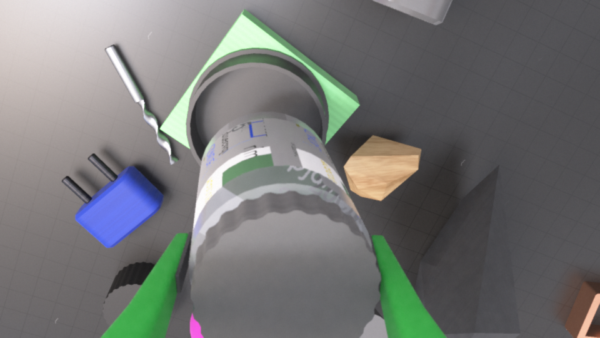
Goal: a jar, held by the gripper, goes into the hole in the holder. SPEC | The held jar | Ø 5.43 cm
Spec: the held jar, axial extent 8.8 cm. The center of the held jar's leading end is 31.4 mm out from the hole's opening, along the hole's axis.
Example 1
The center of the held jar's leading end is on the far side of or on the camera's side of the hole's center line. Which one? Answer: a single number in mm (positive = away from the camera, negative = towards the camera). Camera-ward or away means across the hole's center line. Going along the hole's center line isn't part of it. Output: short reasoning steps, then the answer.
Leading end at (265, 172), hole at (256, 132)
Gap along the axis ≈ 31.4 mm
Pushed straight in, it lands at (268, 142)
Its miss has a component of 9.1 px away from the camera
Scale that way ≈ 1.95 px/mm
Offset = 9.1 / 1.95 = 4.7 mm
Final answer: +4.7
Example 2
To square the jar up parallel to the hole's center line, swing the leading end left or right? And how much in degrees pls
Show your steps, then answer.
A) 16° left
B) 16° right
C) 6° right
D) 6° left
Leading end at (265, 172)
50 mm back along its center line: (275, 229)
If it were straight, that would be at (258, 238)
The difference has a component of 15.4 px right
At about 2.97 px/mm, that's 15.4 / 2.97 = 5.2 mm
Its tail end leans asin(5.2 / 50) = 6° that way, so its leading end points left
Final answer: C
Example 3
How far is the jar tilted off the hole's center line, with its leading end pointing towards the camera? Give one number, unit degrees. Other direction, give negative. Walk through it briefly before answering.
Leading end at (265, 172)
50 mm back along its center line: (275, 229)
If it were straight, that would be at (258, 238)
The difference has a component of 11.2 px towards the camera
At about 2.51 px/mm, that's 11.2 / 2.51 = 4.5 mm
Its tail end leans asin(4.5 / 50) = 5° that way, so its leading end points away from the camera
Final answer: -5
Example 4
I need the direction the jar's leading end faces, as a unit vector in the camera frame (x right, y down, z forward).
[-0.12, -0.37, 0.92]
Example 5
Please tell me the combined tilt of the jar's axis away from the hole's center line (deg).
8°
